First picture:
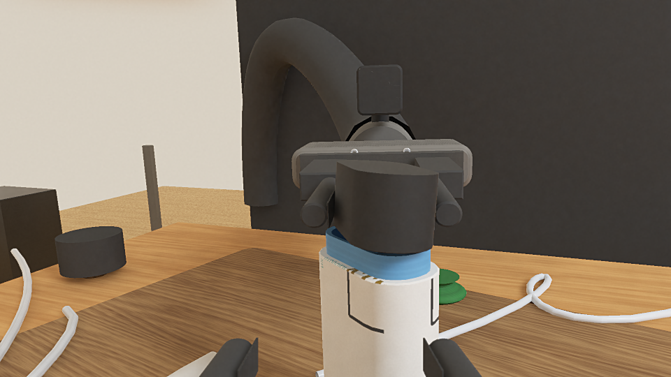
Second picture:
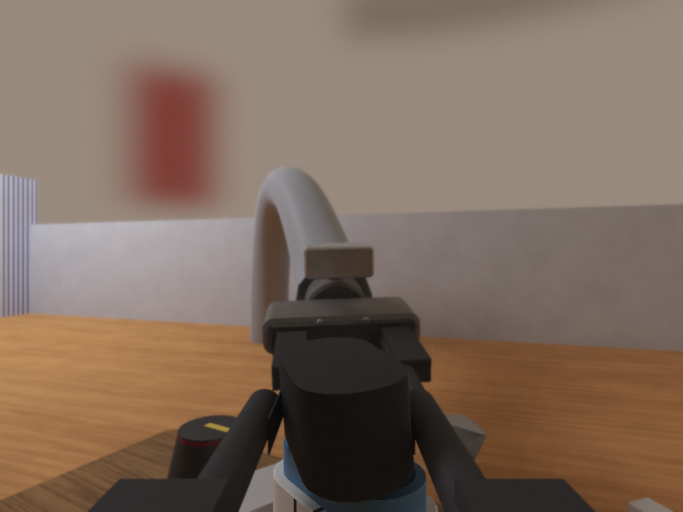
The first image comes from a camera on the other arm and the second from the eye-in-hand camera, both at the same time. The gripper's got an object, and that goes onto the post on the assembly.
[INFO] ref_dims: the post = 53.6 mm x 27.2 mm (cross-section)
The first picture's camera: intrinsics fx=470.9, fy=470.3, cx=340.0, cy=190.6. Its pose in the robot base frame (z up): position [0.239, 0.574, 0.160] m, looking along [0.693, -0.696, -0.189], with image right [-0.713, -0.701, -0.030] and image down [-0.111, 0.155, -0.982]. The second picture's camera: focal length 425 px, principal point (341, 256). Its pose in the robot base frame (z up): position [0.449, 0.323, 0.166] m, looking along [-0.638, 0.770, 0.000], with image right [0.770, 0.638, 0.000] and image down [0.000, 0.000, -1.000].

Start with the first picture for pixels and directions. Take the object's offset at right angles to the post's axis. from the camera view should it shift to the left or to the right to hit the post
to the left
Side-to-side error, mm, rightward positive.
1.8 mm
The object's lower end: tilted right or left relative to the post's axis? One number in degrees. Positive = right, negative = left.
-4.5
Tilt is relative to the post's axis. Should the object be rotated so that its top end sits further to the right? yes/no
no
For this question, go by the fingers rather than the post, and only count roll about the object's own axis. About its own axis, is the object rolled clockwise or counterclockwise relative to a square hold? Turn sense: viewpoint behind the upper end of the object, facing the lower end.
counterclockwise
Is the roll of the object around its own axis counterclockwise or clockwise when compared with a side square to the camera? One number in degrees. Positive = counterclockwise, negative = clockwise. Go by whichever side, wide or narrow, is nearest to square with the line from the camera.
+17.6
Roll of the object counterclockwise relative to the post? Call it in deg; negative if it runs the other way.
-20.5
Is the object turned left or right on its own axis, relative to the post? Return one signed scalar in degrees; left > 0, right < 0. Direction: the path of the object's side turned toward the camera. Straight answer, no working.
+20.5
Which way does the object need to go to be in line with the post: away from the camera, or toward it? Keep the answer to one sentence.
It needs to go away from the camera.
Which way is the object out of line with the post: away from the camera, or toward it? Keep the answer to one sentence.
It is out of line toward the camera.
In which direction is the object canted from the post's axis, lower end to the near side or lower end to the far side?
near side
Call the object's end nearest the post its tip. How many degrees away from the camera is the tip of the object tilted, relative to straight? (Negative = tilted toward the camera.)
-3.0°
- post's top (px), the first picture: (374, 237)
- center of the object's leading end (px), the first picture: (379, 234)
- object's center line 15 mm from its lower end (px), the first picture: (381, 198)
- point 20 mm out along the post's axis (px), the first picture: (374, 190)
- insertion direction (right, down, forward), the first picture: [0.03, 0.98, 0.19]
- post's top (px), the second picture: (348, 455)
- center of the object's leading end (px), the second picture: (342, 445)
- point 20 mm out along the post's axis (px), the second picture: (348, 392)
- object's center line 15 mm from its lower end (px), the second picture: (339, 400)
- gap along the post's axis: 2.1 mm
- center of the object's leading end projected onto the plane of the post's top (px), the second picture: (342, 452)
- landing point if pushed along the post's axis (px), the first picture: (379, 238)
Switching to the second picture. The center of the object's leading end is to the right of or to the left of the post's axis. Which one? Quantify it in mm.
left, 1.9 mm
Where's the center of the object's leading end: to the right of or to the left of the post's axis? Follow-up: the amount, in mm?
left, 1.9 mm
